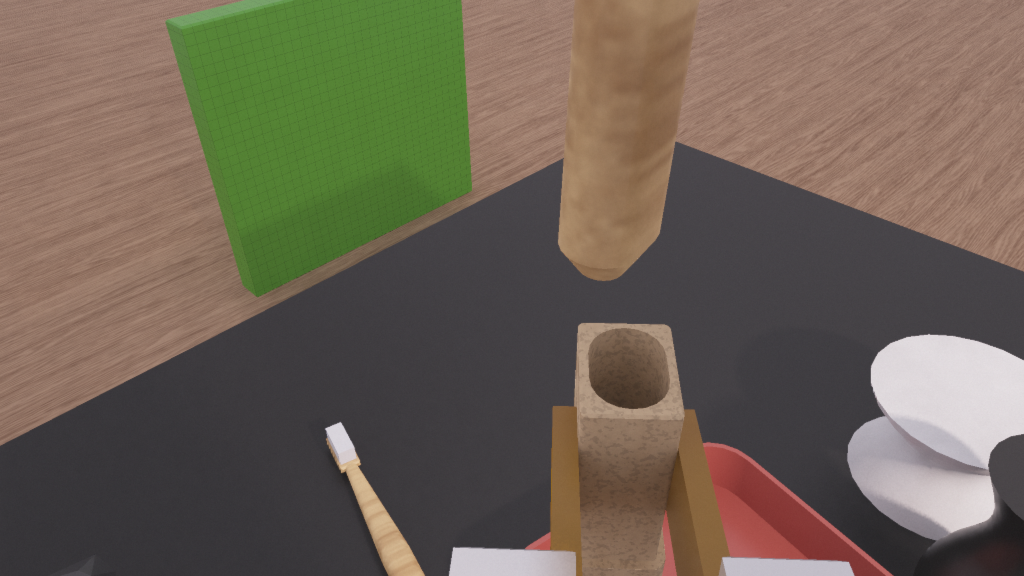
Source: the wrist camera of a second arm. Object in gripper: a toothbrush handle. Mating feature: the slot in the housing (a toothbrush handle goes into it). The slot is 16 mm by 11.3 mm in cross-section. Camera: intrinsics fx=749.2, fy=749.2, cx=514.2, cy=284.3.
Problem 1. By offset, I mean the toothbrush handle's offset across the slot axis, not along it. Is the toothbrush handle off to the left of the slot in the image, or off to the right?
It's off to the left.
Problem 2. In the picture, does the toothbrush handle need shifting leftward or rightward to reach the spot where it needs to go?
It needs shifting rightward.
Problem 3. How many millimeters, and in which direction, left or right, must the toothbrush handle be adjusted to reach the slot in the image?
4 mm, right
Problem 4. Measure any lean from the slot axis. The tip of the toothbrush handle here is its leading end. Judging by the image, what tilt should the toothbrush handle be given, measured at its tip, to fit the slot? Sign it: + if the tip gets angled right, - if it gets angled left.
1.7°
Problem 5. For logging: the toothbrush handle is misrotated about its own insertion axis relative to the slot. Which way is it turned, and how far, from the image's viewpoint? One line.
clockwise 33.0 degrees
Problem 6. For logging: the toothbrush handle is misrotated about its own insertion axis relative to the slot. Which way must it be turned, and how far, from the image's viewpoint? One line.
counterclockwise 33.0 degrees
